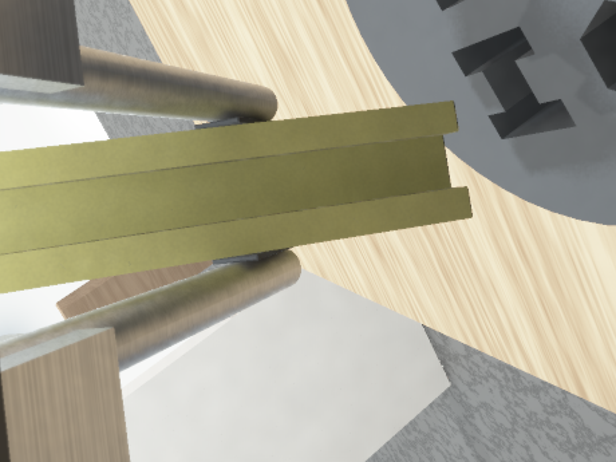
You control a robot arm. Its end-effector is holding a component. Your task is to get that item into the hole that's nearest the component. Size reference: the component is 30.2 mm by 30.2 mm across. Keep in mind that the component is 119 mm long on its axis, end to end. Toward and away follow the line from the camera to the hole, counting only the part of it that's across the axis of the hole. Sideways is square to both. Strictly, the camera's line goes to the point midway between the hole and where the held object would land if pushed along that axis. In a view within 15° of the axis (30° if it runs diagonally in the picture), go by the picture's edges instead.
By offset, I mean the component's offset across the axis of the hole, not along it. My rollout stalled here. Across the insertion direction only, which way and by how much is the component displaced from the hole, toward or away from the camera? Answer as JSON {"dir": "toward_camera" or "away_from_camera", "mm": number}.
{"dir": "away_from_camera", "mm": 6.1}
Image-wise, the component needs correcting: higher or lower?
Higher
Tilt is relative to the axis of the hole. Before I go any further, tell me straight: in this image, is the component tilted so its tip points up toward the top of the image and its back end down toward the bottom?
No
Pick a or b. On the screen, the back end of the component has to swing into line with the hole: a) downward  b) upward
a
